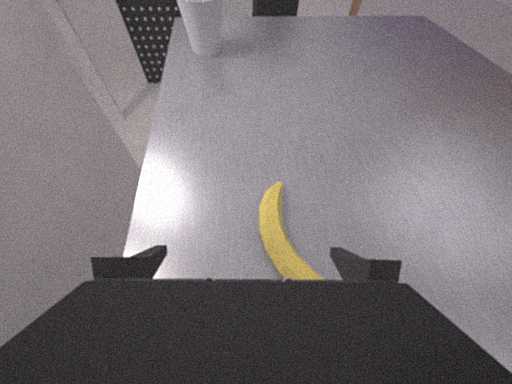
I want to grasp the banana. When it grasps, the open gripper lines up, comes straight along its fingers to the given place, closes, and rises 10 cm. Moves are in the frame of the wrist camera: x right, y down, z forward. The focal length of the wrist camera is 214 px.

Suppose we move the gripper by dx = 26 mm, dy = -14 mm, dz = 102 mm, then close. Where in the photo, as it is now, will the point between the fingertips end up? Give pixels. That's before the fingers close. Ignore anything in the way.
(274, 214)

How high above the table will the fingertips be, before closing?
6 mm

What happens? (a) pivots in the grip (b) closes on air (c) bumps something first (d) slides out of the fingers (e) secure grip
e

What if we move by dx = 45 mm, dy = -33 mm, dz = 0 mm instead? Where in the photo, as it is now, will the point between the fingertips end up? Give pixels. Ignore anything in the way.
(315, 200)
